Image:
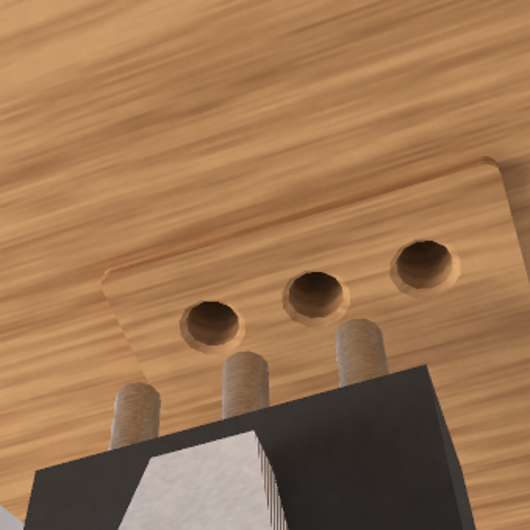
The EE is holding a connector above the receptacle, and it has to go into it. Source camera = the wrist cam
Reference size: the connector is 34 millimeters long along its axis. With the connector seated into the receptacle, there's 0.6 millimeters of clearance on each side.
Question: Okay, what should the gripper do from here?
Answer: Tilt the connector's back end 3° left and 3° toward the camera, pivoting on its leading end. Move the connector 7 mm right and 3 mm toward the camera. Then push it straight in.
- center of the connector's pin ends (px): [245, 369]
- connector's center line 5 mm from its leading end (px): [245, 400]
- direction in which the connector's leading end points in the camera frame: [0.03, -0.59, 0.81]
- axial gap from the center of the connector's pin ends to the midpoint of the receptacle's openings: 9 mm
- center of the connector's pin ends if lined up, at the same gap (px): [316, 348]
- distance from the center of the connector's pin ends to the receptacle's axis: 8 mm
